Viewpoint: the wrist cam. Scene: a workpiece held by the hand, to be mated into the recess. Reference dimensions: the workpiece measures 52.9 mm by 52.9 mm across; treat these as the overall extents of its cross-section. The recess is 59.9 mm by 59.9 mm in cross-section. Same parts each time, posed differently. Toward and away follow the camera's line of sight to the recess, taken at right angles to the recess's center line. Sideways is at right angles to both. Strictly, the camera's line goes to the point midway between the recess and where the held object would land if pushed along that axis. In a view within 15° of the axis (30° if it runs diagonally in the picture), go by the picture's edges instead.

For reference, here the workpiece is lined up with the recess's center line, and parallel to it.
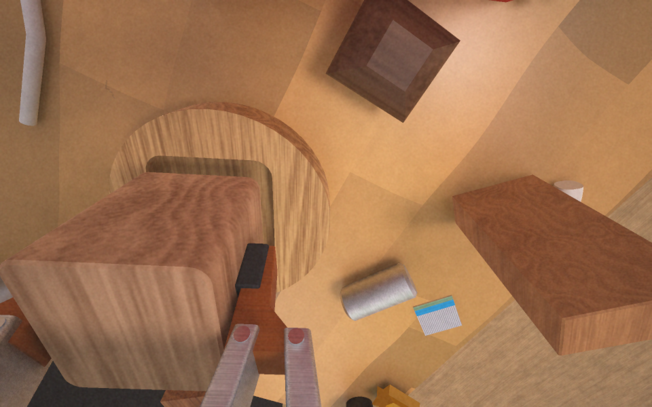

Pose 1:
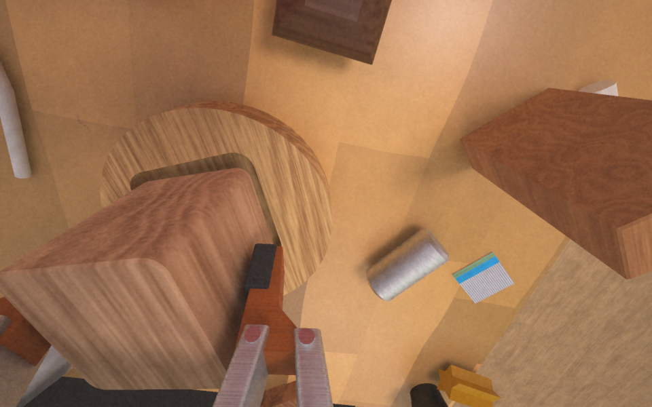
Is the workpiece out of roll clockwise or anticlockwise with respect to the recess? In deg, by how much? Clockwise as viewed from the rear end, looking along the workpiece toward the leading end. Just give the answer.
1° clockwise
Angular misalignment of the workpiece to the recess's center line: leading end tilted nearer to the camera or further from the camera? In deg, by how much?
5° nearer
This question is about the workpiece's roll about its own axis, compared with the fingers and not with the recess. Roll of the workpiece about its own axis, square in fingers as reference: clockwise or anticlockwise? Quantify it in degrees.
14° anticlockwise

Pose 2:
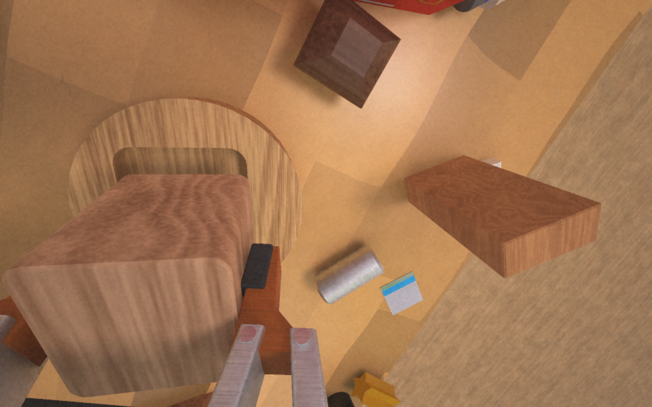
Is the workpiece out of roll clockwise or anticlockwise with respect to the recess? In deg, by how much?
0°
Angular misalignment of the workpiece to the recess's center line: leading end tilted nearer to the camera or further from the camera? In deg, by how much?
6° nearer
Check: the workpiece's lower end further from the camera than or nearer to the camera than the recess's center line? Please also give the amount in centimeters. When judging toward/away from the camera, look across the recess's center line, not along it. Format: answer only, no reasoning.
0.1 cm further
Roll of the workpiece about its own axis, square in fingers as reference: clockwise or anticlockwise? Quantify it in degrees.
0°

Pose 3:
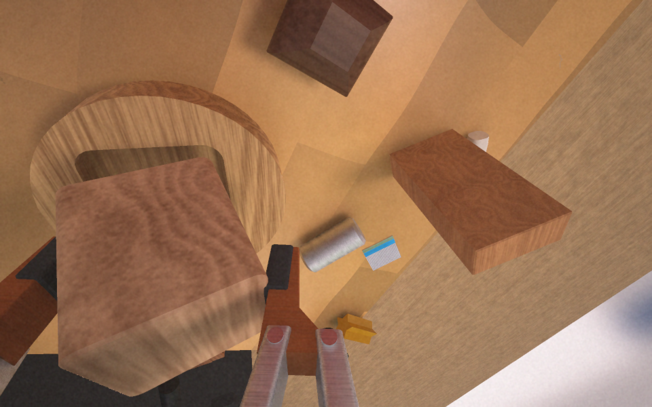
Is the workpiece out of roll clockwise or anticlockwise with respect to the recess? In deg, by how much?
1° clockwise
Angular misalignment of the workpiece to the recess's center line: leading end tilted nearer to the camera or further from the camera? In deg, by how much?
3° nearer
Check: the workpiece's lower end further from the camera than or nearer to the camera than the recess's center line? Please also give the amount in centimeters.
0.5 cm nearer
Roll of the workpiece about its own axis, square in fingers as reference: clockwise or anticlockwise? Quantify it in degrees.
7° clockwise

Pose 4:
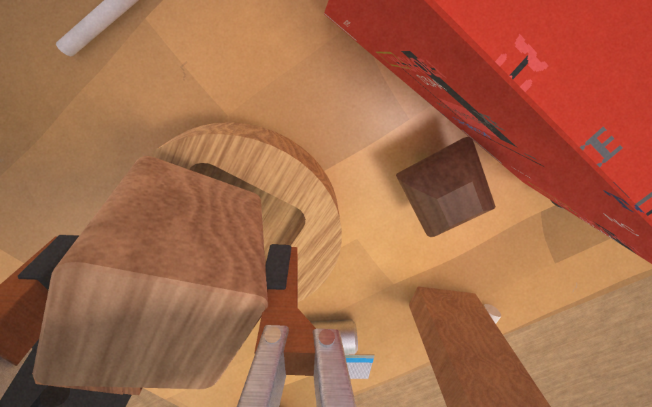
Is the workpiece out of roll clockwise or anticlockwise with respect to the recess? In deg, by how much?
2° anticlockwise
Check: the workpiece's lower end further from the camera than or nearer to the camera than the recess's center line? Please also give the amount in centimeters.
0.0 cm
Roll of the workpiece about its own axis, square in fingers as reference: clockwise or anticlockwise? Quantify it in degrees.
28° clockwise

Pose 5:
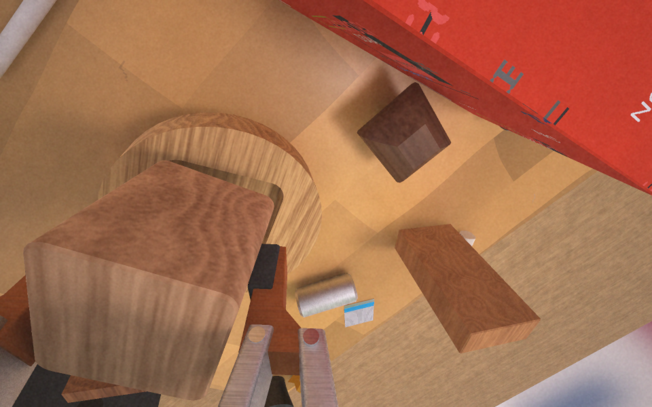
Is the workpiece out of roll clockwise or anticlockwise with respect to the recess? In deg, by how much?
0°
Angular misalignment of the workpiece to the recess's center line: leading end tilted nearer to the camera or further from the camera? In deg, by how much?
2° further
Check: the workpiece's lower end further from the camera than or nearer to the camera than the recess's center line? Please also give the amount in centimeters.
0.7 cm nearer
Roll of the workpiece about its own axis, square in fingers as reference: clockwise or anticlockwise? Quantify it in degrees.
19° clockwise

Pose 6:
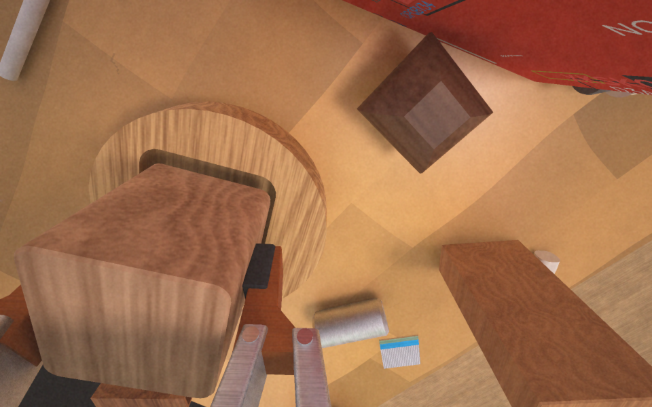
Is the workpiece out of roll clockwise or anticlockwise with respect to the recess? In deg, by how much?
0°
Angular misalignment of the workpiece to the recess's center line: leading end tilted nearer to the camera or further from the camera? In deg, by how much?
0°
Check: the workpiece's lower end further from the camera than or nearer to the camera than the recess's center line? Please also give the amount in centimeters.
0.1 cm further
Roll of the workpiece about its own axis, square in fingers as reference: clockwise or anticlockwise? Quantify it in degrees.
13° clockwise

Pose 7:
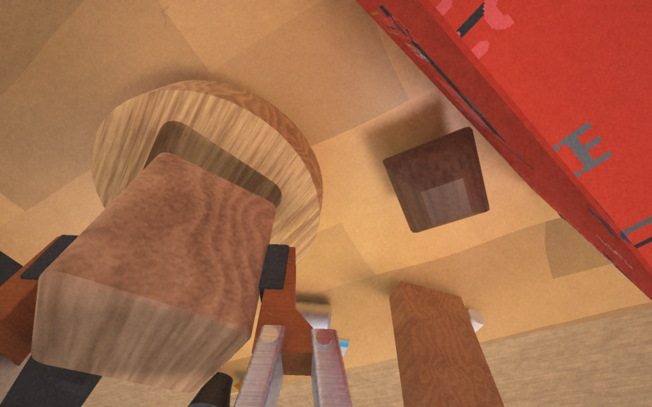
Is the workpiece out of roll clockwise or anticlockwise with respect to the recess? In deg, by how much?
3° anticlockwise
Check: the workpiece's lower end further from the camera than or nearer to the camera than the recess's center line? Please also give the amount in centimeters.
0.2 cm further
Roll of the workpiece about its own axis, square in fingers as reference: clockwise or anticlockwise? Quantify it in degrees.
31° clockwise
